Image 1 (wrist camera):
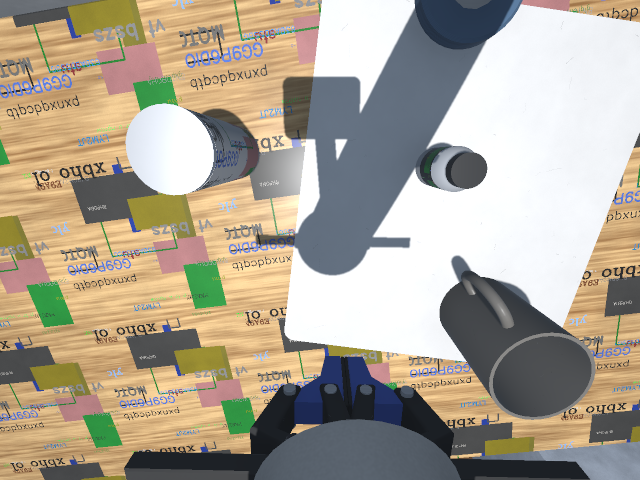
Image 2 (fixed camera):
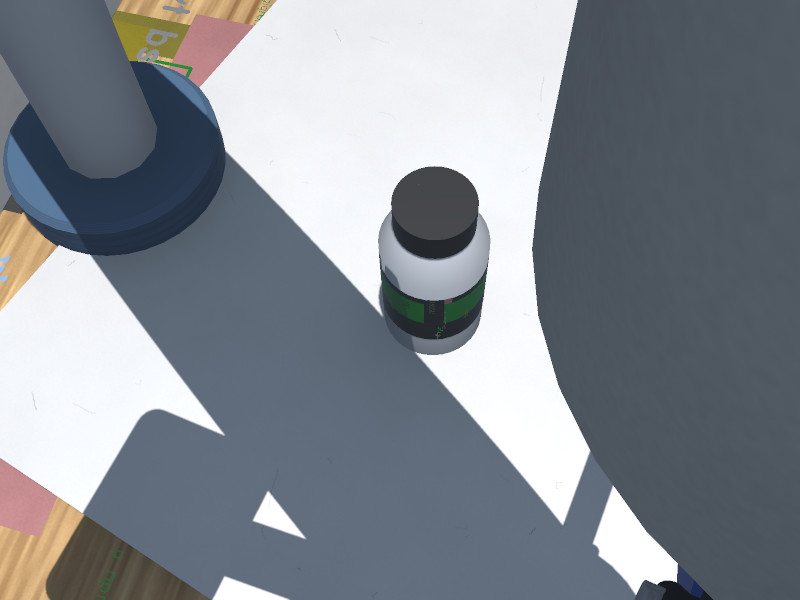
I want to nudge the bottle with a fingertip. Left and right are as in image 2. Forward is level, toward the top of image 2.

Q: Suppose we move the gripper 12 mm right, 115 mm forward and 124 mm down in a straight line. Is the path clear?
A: Yes.
